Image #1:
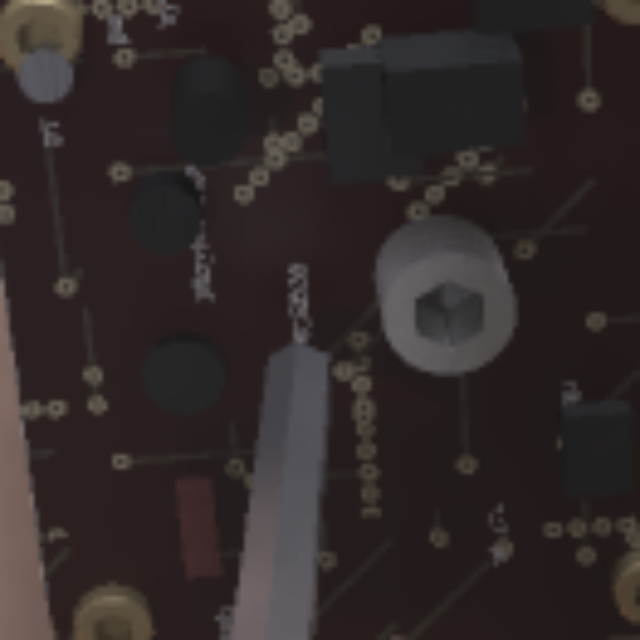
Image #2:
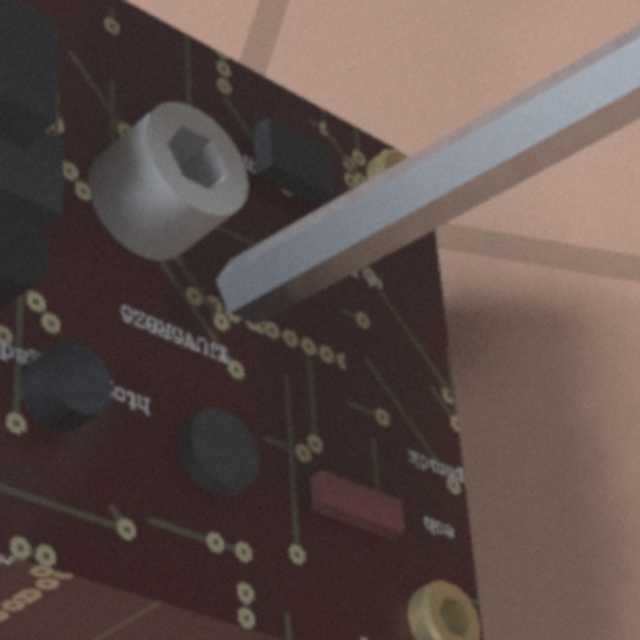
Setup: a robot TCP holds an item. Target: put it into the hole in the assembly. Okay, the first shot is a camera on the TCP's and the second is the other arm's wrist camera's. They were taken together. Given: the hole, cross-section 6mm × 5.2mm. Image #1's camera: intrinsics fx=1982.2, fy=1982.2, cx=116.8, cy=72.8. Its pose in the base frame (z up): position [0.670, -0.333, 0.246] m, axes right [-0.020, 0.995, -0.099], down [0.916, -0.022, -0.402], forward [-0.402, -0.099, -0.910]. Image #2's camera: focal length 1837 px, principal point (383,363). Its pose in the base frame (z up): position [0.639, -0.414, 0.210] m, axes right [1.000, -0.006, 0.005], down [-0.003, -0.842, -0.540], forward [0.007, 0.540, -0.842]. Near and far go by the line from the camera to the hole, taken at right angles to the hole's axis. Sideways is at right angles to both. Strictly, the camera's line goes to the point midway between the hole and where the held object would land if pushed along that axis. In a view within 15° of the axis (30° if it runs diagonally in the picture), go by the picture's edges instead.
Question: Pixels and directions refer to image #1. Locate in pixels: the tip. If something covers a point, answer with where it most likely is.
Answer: (300,369)
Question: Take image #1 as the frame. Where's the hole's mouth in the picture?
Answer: (449,314)
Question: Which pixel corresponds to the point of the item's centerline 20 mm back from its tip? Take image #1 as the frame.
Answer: (285,515)
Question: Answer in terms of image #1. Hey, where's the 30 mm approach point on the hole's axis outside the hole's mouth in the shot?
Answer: (508,530)
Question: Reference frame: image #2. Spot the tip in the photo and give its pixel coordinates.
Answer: (240,294)
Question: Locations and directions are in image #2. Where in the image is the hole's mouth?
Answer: (197,158)
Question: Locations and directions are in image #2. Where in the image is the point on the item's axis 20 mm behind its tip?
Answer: (431,187)
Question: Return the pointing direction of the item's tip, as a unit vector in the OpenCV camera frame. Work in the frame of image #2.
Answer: [-0.70, 0.34, 0.62]
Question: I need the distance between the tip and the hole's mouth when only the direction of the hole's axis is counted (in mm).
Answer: 0
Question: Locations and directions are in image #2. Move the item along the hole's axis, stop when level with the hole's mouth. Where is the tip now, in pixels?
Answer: (237,296)
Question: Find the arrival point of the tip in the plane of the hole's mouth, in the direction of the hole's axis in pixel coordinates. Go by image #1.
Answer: (300,367)
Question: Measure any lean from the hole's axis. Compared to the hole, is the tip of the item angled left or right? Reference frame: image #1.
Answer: Right.
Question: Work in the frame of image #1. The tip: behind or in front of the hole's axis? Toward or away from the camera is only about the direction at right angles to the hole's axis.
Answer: behind
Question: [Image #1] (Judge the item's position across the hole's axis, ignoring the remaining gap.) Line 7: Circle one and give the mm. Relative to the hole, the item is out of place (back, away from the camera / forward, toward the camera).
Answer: Back, away from the camera, 2 mm
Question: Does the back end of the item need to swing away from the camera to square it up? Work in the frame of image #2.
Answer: Yes
